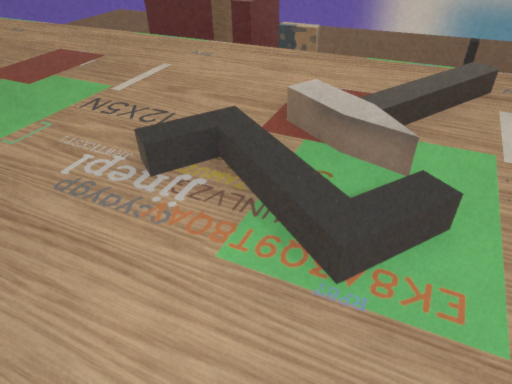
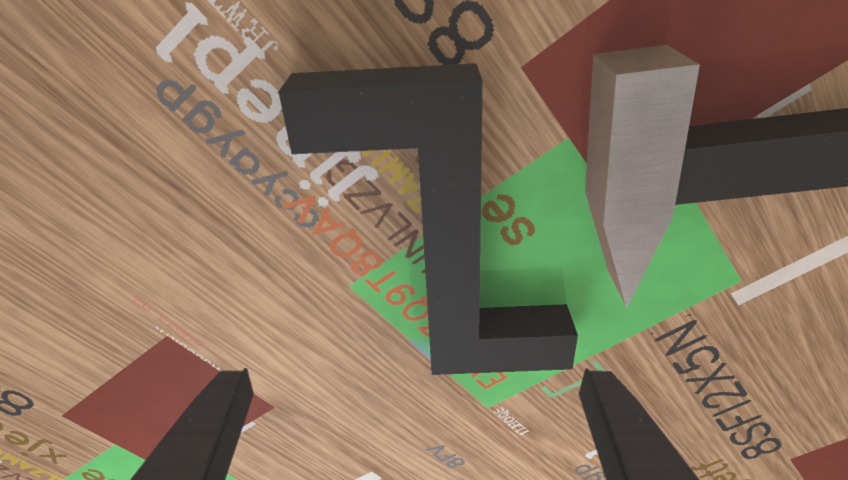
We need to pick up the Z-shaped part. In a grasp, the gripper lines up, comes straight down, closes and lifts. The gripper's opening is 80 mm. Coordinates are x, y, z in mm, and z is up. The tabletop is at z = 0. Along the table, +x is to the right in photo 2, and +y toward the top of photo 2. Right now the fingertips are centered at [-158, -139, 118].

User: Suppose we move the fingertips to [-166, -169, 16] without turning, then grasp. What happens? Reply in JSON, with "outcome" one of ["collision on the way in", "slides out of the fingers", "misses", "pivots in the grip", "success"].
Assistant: {"outcome": "success"}

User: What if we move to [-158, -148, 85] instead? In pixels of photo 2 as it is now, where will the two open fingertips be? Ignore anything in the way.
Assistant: [286, 317] and [547, 317]
